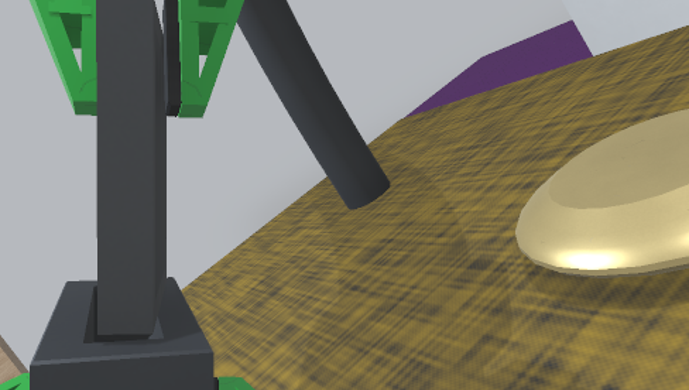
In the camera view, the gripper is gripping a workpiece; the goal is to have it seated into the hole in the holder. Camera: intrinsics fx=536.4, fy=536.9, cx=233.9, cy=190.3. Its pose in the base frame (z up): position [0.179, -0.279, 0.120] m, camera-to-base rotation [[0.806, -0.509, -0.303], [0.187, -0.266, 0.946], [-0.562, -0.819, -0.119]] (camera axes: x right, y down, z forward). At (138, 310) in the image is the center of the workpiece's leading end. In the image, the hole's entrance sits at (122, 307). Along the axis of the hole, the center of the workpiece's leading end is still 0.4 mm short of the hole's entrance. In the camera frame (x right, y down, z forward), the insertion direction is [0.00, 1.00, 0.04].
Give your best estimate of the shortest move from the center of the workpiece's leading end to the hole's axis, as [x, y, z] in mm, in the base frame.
[-3.8, 2.8, 1.6]

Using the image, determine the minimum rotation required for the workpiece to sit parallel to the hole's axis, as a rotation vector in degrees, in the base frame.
[0, 0, 0]

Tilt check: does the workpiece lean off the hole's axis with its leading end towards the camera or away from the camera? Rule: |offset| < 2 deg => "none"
none

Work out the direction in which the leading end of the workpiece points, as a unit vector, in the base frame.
[-0.53, -0.23, -0.82]

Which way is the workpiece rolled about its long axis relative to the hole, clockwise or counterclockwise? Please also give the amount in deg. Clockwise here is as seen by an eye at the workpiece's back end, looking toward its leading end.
8 deg clockwise

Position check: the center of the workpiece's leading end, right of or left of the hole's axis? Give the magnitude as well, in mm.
2.7 mm right

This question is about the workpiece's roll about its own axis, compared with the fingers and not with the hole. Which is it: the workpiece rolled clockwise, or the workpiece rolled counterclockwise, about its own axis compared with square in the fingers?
Clockwise

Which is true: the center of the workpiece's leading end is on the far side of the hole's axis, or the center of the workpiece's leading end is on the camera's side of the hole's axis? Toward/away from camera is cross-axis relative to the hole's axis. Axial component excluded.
Camera's side

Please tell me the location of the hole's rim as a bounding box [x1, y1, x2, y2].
[83, 283, 164, 343]

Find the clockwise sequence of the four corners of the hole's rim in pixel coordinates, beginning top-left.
(93, 285), (148, 283), (164, 338), (83, 343)

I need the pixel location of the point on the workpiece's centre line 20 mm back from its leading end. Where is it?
(138, 191)

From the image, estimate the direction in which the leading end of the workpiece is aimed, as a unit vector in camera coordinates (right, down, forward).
[-0.01, 1.00, 0.04]

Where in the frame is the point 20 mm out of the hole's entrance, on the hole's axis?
(122, 193)

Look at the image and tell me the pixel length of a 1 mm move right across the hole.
5.8

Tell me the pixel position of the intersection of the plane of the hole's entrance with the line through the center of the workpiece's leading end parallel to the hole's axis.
(138, 313)
